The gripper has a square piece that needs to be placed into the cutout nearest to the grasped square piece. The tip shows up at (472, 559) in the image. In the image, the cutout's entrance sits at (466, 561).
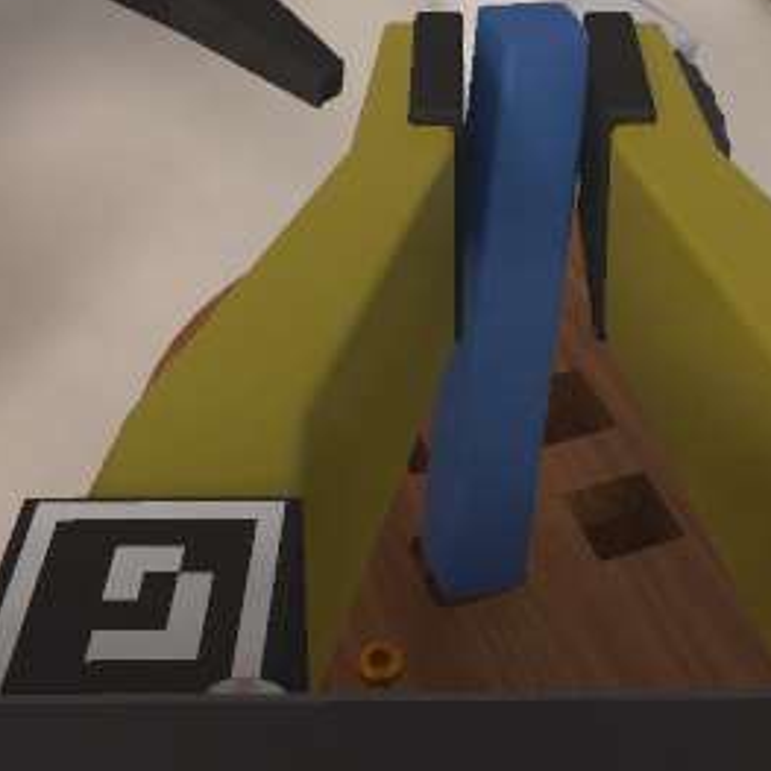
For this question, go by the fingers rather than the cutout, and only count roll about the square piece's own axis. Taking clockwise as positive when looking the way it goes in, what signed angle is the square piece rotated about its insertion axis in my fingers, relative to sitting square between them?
-19.0°
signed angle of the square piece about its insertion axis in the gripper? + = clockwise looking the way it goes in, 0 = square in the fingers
-19.0°
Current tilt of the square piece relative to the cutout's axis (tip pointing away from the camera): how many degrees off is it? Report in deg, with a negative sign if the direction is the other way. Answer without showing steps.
-1.4
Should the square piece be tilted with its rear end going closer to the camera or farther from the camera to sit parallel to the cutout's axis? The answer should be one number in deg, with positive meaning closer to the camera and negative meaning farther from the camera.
1.4
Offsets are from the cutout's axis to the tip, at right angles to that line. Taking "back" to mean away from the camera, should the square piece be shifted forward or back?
back
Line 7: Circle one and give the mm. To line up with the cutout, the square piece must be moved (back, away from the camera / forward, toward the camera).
Back, away from the camera, 2 mm
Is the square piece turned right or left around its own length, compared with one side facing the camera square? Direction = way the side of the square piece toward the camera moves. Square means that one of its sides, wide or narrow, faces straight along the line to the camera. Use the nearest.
Right
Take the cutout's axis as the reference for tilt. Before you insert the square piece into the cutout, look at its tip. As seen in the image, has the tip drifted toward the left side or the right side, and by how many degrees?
The left side, 5.4 degrees
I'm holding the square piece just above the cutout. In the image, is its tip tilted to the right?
No
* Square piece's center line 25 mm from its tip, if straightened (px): (472, 382)
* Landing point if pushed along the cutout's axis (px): (471, 572)
